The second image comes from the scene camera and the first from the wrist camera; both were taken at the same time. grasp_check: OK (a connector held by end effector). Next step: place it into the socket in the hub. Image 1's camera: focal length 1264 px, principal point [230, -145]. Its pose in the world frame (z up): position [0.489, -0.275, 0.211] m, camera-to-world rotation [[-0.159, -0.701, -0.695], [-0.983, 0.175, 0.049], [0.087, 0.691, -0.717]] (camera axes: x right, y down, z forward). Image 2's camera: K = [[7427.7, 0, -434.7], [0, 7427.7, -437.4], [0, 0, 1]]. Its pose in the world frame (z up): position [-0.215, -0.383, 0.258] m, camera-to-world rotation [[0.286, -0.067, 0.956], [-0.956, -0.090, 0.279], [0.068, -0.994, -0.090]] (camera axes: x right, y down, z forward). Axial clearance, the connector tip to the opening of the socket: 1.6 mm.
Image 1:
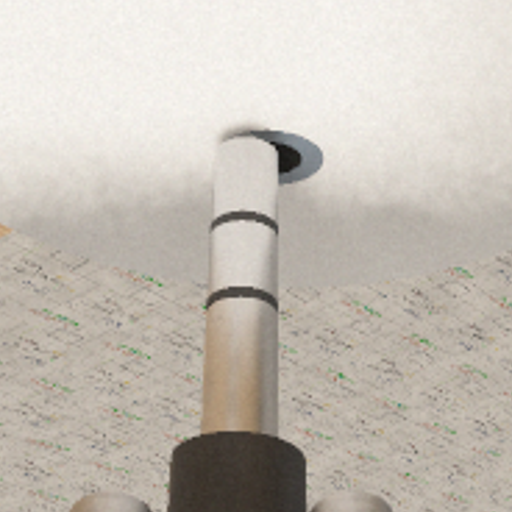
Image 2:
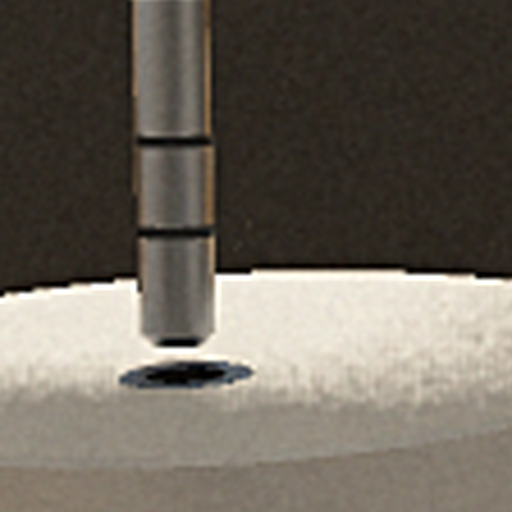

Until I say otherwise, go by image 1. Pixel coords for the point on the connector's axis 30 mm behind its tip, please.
[238, 460]
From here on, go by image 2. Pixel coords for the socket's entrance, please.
[186, 375]
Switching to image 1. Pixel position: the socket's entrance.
[269, 158]
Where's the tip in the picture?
[246, 148]
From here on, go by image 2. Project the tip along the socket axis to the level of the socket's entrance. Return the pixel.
[179, 363]
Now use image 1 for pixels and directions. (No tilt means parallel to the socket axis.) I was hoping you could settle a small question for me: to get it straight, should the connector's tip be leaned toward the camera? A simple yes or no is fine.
Yes
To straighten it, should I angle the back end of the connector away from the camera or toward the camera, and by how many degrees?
Away from the camera, 5 degrees
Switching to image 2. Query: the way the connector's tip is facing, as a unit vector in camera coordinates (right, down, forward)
[0.02, 1.00, 0.01]
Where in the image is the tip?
[177, 344]
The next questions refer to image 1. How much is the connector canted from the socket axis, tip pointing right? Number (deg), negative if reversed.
-1
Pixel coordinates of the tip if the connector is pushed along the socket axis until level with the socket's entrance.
[246, 134]
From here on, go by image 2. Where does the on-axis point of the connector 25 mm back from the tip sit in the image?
[170, 42]
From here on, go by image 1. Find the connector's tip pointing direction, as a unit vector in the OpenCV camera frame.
[0.03, -0.67, 0.74]
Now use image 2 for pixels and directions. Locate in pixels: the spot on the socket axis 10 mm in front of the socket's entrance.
[178, 255]
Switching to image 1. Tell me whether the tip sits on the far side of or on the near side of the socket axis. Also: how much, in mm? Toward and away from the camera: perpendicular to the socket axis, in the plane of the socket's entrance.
near side, 4.6 mm
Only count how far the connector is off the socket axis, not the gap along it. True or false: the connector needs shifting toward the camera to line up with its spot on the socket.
False
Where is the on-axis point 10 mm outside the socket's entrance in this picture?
[267, 250]
